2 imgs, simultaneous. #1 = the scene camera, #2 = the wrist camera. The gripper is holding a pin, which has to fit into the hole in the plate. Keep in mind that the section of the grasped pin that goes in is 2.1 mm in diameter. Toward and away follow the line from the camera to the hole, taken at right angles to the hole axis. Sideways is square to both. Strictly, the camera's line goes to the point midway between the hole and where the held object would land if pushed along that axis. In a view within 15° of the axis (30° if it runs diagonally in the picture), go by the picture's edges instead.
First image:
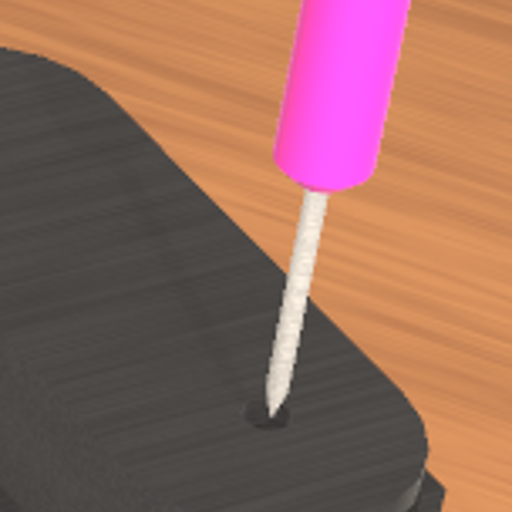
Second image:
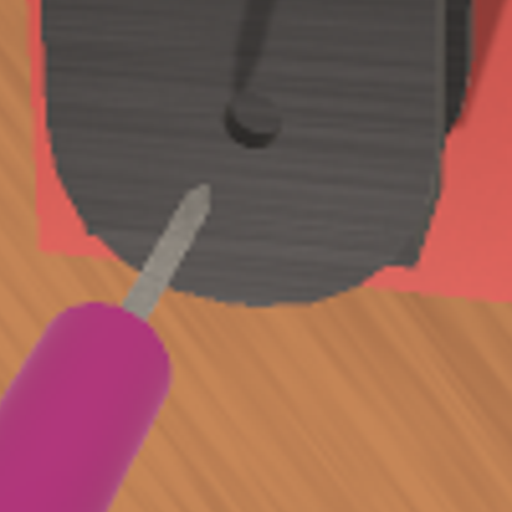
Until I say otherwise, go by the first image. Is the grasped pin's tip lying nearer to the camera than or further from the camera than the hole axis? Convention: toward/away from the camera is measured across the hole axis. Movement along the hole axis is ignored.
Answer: nearer

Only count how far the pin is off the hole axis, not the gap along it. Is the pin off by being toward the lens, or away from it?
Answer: Toward the lens, 5.3 mm.
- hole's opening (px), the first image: (266, 414)
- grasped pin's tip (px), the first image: (271, 415)
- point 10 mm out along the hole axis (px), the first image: (283, 333)
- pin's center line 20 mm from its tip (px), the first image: (305, 248)
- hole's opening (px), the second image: (252, 120)
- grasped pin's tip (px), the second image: (206, 186)
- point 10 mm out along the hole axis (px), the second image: (224, 170)
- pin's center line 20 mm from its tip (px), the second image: (143, 297)
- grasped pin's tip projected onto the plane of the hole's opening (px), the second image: (218, 166)
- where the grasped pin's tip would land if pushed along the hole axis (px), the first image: (265, 447)

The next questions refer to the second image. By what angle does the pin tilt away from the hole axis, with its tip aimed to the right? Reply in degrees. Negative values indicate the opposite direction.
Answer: 0
